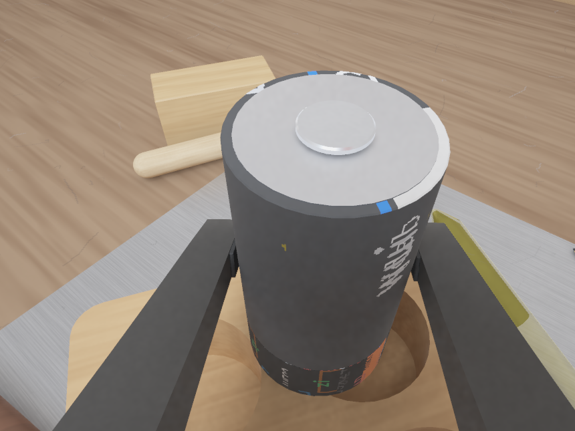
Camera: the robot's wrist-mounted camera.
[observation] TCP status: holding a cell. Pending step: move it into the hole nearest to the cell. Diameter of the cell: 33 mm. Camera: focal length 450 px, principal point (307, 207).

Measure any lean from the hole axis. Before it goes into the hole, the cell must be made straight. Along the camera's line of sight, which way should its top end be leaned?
Away from the camera
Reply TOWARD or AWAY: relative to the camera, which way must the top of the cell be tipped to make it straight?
AWAY
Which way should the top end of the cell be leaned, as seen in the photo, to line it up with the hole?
Left
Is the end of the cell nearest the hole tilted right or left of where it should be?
left
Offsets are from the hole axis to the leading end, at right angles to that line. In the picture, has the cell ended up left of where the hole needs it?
Yes
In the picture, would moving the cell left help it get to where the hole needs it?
No
